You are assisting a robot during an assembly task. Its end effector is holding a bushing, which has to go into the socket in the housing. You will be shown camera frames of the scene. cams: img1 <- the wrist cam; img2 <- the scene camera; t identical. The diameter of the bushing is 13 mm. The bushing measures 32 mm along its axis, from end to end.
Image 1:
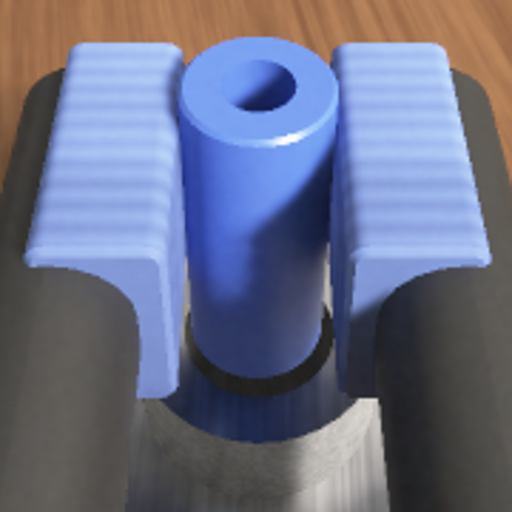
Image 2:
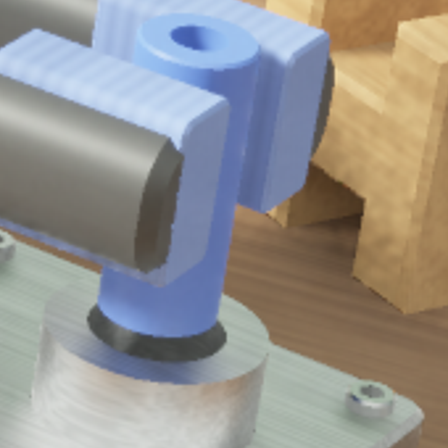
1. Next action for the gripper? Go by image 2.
It's lined up and straight, so guide it straight in.
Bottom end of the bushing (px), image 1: (256, 319)
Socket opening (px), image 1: (259, 329)
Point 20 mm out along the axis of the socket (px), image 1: (259, 196)
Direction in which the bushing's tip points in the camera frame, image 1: [0.00, 0.77, 0.63]
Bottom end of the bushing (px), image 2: (157, 307)
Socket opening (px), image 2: (157, 327)
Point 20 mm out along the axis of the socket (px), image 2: (184, 160)
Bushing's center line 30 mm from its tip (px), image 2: (197, 52)
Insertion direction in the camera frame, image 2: [-0.16, 0.85, 0.50]
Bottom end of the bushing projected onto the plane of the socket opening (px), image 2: (154, 325)
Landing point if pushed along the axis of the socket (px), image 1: (256, 333)
